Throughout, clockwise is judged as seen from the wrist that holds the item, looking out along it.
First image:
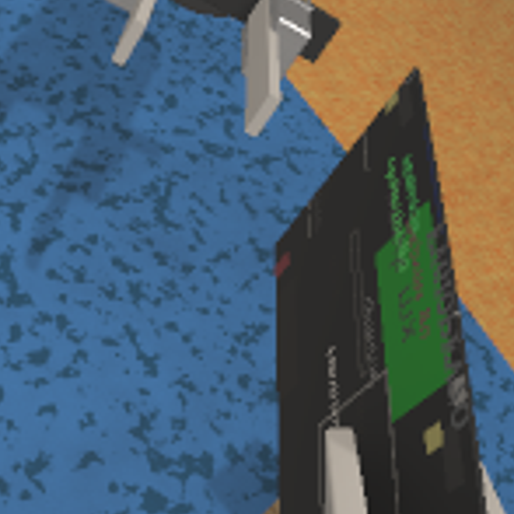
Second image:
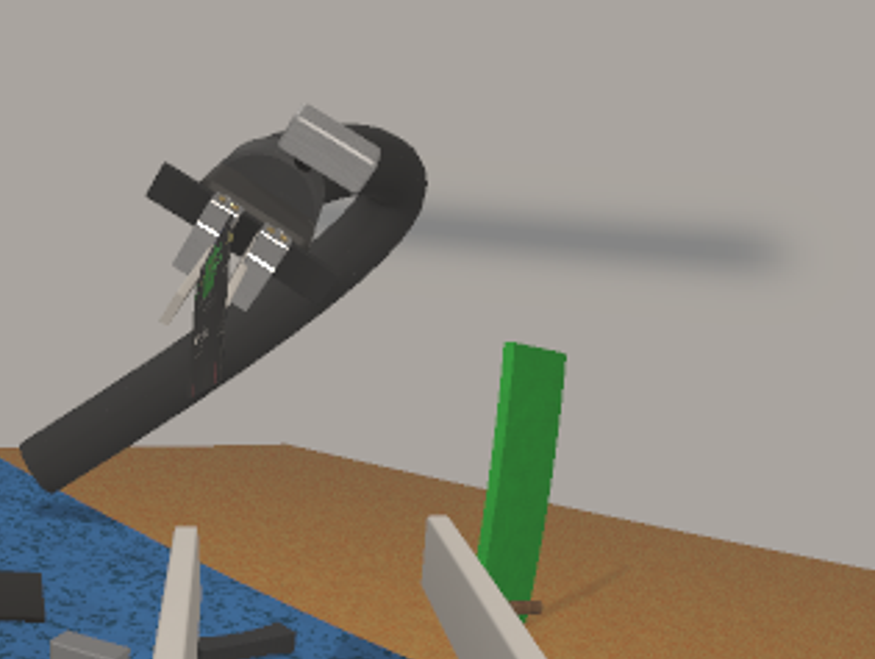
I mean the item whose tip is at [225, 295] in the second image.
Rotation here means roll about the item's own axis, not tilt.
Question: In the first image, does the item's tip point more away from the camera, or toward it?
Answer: Away
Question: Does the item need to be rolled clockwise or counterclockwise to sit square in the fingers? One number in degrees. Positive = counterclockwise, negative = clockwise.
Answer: 27
